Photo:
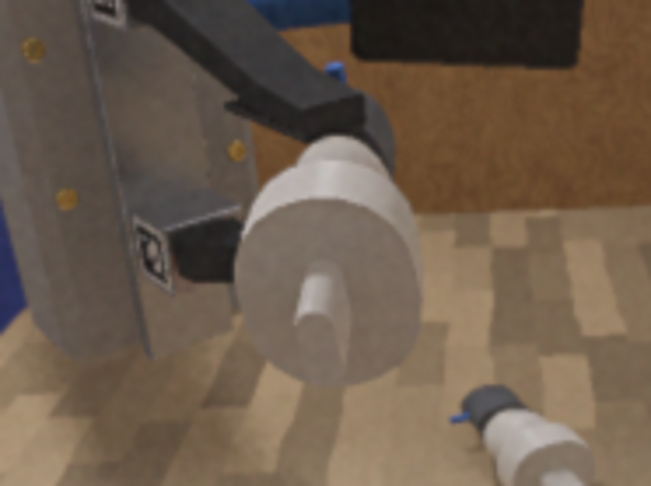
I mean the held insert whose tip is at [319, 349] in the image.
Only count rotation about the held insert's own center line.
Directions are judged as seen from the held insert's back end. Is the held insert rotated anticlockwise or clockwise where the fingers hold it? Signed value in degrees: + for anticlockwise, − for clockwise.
-6
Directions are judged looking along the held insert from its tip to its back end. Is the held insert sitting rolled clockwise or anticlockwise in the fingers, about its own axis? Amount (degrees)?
anticlockwise, 6°
